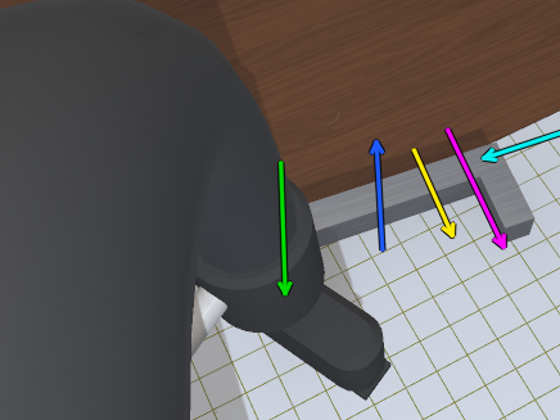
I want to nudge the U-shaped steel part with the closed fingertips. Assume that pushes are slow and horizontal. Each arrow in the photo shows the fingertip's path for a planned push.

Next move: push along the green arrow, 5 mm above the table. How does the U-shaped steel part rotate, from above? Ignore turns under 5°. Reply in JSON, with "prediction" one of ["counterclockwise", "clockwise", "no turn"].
{"prediction": "counterclockwise"}

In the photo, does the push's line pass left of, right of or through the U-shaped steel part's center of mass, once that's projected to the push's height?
Left of it

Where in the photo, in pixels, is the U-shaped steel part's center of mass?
(395, 213)

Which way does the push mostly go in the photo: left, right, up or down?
down

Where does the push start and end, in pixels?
From (280, 162) to (285, 293)
